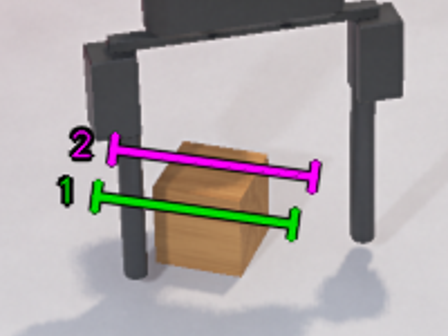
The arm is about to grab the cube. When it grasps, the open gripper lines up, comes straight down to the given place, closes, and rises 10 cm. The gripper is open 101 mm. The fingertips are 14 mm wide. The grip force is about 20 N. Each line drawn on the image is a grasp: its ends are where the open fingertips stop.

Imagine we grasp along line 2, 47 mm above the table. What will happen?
The fingers miss it, and close on air.
